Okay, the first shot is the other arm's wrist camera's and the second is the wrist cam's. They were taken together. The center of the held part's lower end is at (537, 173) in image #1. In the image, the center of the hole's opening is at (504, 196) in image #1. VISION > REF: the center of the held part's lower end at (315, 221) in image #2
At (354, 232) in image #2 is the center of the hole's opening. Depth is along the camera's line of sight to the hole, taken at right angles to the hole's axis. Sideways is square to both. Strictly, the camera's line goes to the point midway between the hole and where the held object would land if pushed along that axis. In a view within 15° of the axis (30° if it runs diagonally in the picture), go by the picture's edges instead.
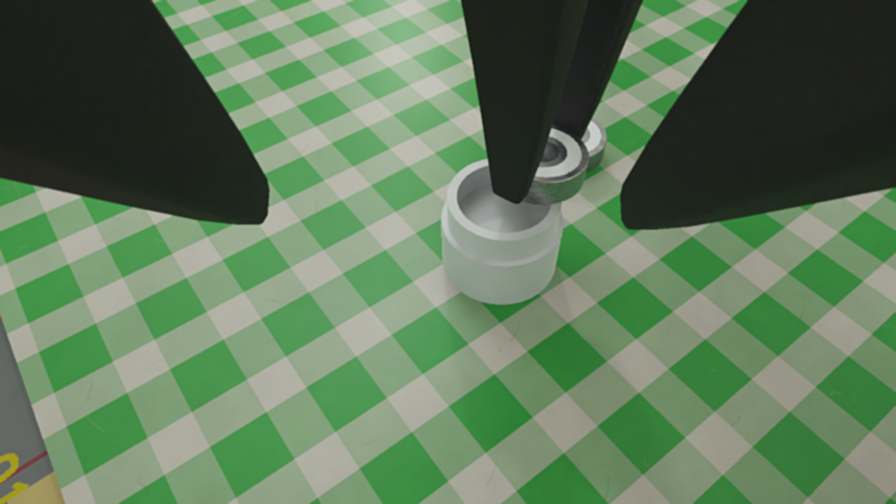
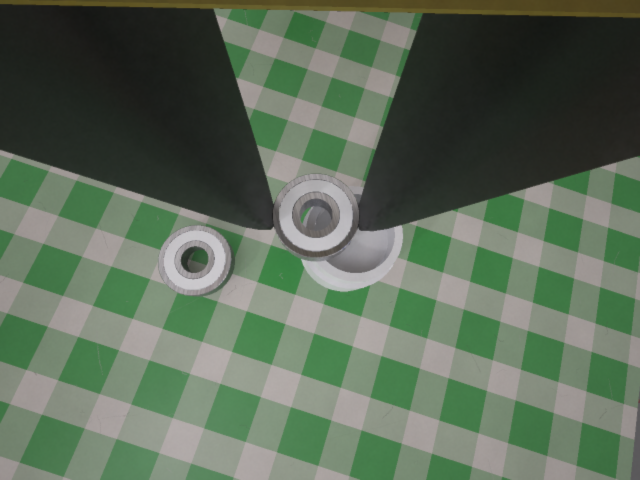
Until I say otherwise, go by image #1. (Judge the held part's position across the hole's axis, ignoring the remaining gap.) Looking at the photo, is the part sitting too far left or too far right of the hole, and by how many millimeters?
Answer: Too far right, 10 mm
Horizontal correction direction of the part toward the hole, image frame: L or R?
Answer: L
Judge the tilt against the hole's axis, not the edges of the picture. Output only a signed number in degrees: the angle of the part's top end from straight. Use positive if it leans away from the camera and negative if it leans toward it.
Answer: 3
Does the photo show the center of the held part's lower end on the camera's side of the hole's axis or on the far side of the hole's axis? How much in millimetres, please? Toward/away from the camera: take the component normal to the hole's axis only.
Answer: 12 mm to the far side
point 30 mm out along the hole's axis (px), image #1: (510, 126)
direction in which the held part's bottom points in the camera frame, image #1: [-0.02, 0.68, 0.74]
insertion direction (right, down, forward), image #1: [0.00, 0.64, 0.77]
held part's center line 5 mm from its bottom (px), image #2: (316, 217)
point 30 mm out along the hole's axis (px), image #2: (372, 210)
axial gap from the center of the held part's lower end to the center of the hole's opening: 1 mm
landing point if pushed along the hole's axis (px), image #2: (315, 221)
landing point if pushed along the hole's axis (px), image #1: (537, 175)
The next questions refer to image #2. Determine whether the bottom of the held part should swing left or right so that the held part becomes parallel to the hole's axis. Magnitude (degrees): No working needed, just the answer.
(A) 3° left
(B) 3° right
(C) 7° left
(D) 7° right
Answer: A
